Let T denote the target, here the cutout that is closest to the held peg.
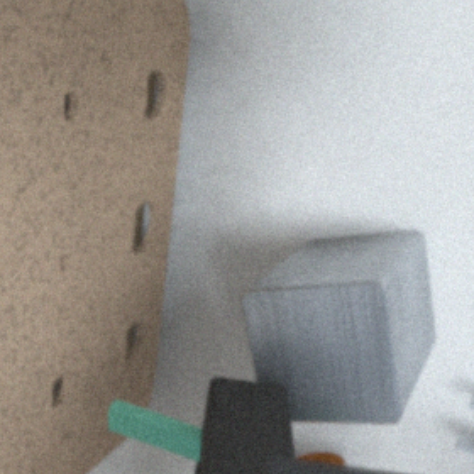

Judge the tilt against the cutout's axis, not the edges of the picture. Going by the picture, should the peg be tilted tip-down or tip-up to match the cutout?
tip-up
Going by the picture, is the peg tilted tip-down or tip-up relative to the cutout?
tip-down
